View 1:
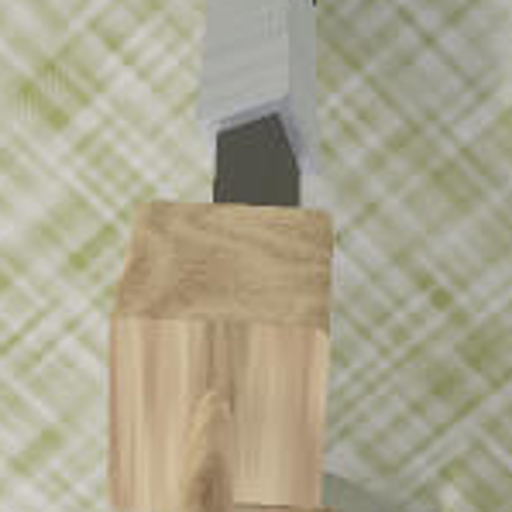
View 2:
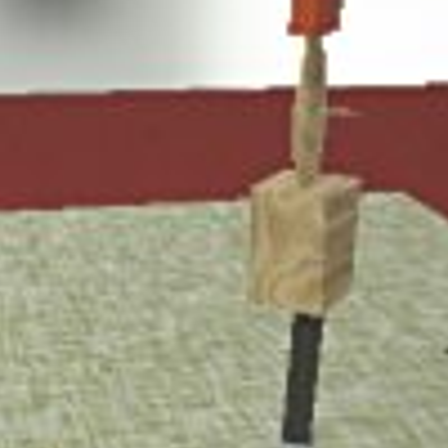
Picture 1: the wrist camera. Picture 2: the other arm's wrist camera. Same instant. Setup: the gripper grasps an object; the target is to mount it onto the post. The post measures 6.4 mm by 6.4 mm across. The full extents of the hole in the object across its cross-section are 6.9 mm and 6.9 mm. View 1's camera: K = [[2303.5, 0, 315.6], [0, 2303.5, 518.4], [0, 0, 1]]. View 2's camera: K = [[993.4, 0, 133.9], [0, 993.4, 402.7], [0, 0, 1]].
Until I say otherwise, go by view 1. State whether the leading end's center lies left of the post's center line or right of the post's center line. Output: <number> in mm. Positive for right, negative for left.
-2

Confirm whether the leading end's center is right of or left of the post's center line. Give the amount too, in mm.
left, 2 mm

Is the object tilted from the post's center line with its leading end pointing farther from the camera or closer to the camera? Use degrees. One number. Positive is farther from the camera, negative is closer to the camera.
-1

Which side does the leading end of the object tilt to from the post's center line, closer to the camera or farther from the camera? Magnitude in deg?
closer, 1 deg

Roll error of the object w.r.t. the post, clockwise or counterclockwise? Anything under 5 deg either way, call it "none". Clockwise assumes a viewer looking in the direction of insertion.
clockwise

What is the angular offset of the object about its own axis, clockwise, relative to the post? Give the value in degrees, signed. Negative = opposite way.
22

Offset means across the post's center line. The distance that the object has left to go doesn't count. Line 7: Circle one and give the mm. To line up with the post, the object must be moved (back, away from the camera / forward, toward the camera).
Forward, toward the camera, 1 mm

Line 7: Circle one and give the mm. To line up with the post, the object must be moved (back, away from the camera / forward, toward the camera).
Forward, toward the camera, 1 mm

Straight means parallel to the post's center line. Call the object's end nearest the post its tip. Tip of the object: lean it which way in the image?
Left

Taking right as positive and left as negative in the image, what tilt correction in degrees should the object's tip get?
-2°
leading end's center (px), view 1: x=231, y=294
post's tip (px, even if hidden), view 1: x=256, y=270
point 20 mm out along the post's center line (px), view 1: x=253, y=367
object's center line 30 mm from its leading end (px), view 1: x=211, y=457
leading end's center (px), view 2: x=299, y=296
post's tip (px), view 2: x=309, y=311
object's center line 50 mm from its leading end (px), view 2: x=314, y=45
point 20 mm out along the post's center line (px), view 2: x=318, y=219
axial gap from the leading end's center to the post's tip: 3 mm
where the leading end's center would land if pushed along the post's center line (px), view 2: x=298, y=310
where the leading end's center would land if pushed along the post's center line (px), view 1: x=232, y=279
